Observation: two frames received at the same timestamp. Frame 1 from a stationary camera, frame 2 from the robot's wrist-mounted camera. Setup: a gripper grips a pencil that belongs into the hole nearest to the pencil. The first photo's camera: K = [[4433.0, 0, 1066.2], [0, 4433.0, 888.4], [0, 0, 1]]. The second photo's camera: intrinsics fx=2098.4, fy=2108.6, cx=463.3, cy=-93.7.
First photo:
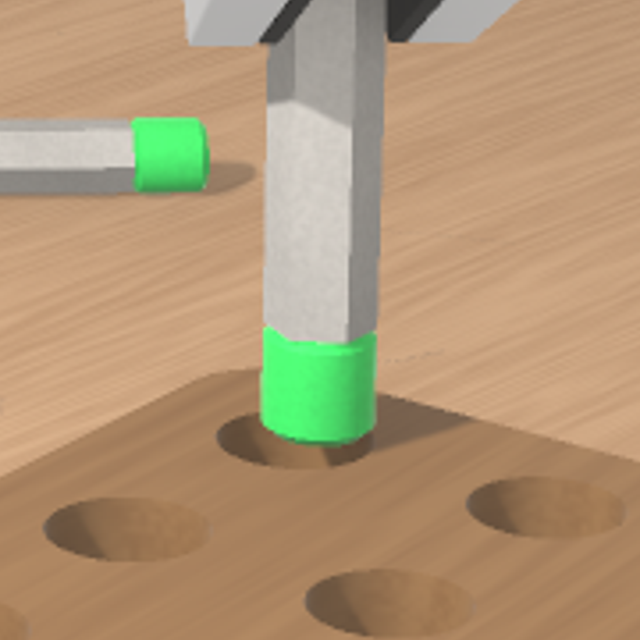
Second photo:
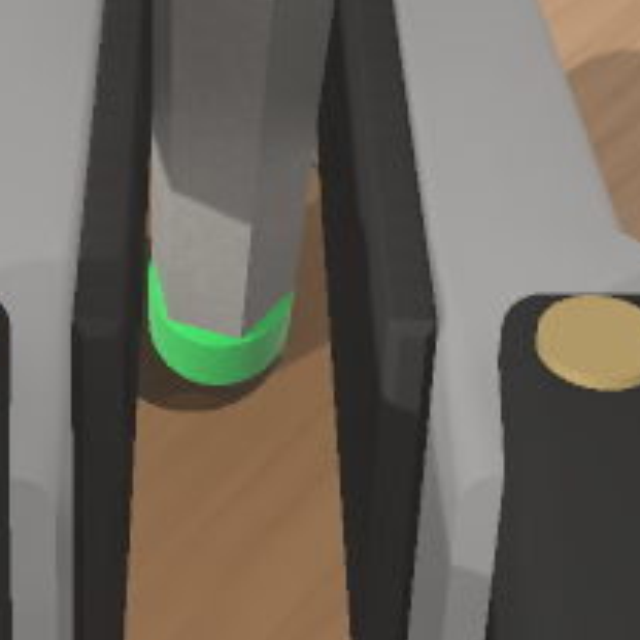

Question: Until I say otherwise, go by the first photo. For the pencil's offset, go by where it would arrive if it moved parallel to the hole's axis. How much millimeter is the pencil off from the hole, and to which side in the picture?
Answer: 2.0 mm to the right

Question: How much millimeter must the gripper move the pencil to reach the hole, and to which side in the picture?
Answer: 2.0 mm to the left
